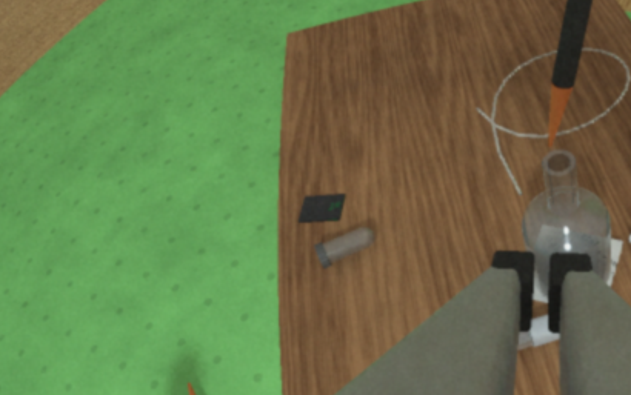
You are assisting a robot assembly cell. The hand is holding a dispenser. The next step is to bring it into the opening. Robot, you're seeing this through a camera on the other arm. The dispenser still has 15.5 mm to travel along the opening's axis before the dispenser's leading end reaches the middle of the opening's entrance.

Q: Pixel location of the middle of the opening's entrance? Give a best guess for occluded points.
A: (558, 162)
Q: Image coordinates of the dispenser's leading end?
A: (549, 145)
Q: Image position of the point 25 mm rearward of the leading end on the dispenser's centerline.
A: (559, 100)
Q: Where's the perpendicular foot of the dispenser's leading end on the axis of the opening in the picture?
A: (556, 141)
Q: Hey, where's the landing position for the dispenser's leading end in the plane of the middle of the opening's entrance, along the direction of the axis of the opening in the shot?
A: (552, 166)
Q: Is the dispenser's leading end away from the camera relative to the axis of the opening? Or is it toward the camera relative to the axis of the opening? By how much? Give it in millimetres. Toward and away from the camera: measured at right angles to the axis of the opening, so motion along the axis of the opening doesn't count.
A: 2.1 mm toward
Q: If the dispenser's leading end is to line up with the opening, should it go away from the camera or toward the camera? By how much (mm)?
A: 2.1 mm away
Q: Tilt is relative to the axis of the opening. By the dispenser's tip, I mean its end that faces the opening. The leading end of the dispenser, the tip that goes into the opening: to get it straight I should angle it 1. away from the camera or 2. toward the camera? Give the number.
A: 1
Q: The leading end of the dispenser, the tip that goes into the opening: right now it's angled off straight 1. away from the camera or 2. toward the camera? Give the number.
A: 2
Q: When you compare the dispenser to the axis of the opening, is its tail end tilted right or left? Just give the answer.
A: right
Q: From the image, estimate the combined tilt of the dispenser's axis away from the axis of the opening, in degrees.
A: 21
